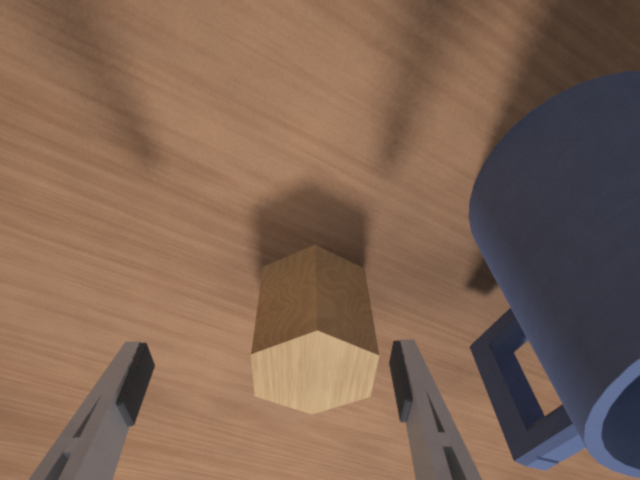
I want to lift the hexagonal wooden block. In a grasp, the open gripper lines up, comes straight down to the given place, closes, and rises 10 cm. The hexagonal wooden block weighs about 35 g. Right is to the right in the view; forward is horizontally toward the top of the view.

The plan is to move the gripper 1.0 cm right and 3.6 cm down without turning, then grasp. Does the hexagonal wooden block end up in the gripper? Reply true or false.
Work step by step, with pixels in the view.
Open fingertips: (213, 265) and (403, 265)
Their height above the table: 1.3 cm
Way in: clear.
The fingers overlap it by 2.8 cm from their tips.
They meet a corner or a slope.
That's too steep for friction to hold.
Answer: false

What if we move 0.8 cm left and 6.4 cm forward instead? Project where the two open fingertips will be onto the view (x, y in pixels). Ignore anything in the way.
(16, 131) and (384, 133)

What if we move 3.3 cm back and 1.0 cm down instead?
(184, 388) and (375, 386)

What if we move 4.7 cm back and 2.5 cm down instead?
(201, 376) and (368, 375)

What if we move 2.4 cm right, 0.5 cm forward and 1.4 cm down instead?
(244, 301) and (464, 300)
